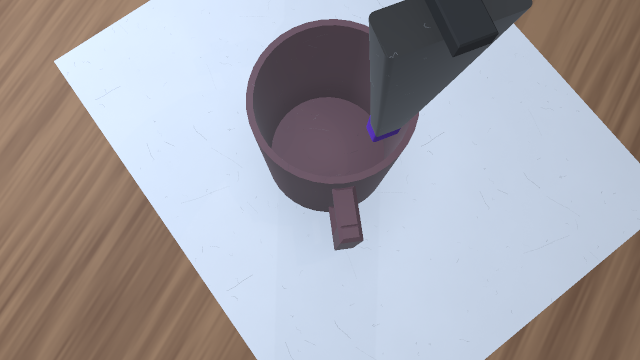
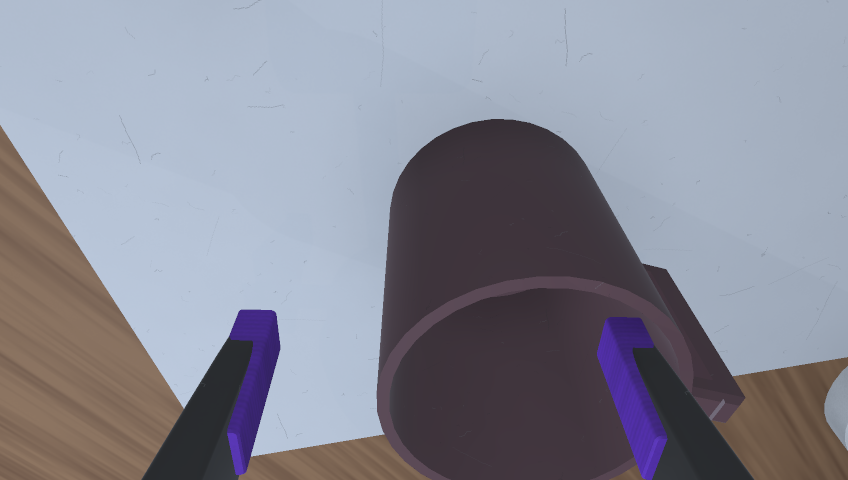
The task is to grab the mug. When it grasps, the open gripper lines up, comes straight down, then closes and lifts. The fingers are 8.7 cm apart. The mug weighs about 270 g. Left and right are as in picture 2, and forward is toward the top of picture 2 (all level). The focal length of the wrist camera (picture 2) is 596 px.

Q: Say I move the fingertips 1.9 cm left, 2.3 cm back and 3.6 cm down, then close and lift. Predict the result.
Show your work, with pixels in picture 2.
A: Open fingertips: (251, 311) and (507, 316)
Their height above the table: 6.0 cm
Way in: clear.
The fingers overlap it by 4.3 cm from their tips.
Width at the pads: 0.5 cm
Once gripped, the pads press on it about 5° from head-on.
Weight: about 270 g
Center of mass: (521, 281), 4.7 cm horizontally from the middle of where it's gripped
The pads can hold that.
Answer: It's held firmly, and lifts cleanly.

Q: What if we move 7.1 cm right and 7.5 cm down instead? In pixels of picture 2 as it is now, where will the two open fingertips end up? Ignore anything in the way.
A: (506, 196) and (734, 203)

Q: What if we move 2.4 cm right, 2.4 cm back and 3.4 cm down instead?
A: (377, 318) and (632, 323)
